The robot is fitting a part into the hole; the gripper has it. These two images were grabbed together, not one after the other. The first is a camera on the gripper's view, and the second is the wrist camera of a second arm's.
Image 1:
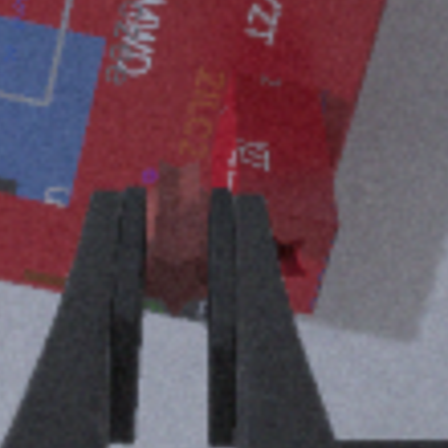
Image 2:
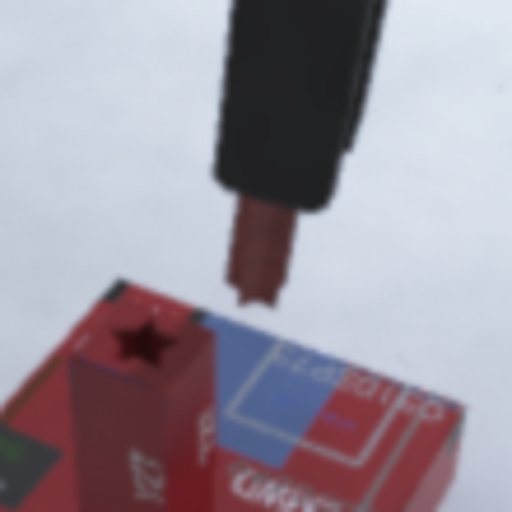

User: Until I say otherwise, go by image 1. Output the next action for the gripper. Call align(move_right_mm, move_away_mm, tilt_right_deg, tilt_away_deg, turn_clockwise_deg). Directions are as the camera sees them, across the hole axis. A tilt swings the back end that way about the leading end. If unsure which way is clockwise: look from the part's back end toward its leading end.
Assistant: align(11.7, 11.1, 0, 6, 12)
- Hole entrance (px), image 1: (276, 262)
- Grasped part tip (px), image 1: (178, 185)
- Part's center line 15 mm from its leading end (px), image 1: (177, 231)
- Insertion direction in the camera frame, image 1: [0.04, -0.39, 0.92]
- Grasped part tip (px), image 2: (255, 290)
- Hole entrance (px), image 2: (142, 341)
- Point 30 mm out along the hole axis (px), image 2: (136, 136)
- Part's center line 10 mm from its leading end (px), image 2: (265, 229)
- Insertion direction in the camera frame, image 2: [0.01, 0.80, 0.60]
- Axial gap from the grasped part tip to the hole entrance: 0.5 mm
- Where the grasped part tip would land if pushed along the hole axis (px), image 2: (255, 293)
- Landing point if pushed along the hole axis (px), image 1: (178, 183)

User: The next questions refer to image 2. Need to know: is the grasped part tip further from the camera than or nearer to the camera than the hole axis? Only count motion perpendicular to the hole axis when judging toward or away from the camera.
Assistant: Further

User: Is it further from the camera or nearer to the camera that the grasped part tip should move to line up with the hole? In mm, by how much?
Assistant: 8.8 mm nearer
